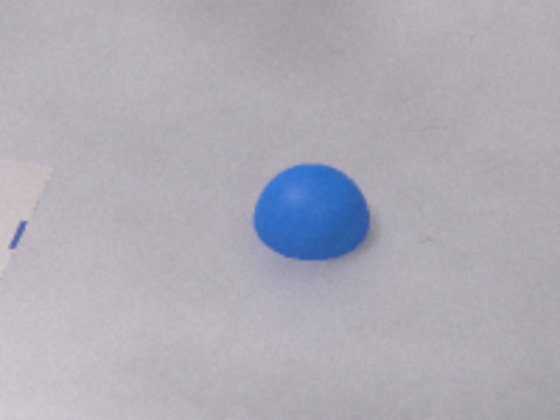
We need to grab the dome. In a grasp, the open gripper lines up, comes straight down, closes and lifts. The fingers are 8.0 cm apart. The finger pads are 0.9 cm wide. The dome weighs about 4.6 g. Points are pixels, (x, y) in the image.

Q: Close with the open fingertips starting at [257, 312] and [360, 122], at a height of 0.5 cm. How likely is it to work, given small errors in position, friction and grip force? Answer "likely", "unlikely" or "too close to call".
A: too close to call
